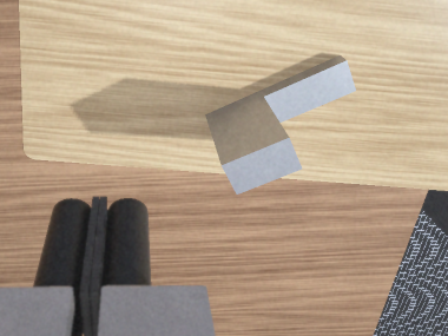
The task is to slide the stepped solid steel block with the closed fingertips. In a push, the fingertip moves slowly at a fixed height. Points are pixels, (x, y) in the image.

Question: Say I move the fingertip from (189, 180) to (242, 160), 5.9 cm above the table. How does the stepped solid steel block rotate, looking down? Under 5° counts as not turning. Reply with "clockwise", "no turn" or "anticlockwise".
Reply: no turn
